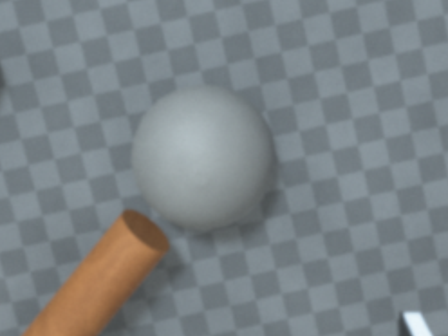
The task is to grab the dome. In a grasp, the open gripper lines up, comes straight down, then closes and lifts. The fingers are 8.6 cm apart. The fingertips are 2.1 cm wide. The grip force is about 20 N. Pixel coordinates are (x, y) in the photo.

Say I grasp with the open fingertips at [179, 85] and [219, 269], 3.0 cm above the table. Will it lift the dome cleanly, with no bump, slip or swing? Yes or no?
No
